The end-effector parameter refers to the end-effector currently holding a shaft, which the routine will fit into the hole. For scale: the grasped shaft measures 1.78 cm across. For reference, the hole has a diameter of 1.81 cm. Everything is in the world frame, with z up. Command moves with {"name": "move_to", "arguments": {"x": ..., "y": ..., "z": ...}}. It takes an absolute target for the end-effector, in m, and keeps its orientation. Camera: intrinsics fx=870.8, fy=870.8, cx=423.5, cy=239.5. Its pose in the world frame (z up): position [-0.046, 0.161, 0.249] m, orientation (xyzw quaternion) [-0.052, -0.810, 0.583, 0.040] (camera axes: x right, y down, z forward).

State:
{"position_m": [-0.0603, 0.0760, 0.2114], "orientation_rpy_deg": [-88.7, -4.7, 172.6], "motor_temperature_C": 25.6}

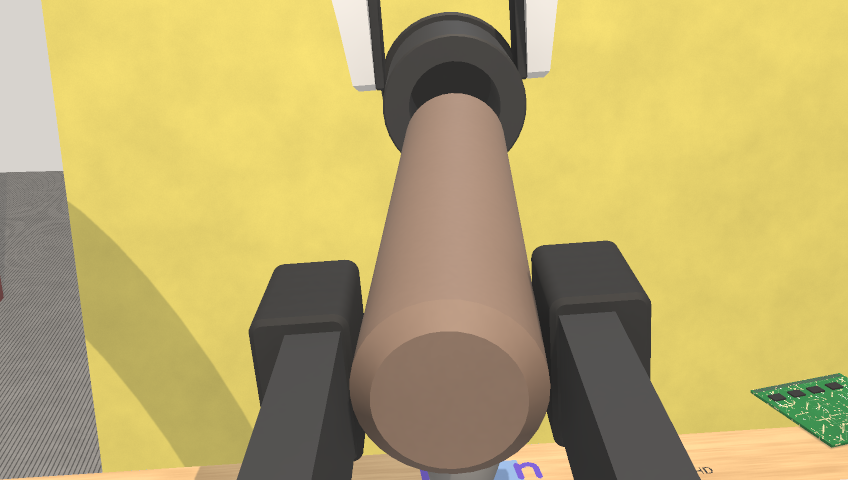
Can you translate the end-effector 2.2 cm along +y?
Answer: {"name": "move_to", "arguments": {"x": -0.0603, "y": 0.0980, "z": 0.2114}}
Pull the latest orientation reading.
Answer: [-88.7, -4.7, 172.6]
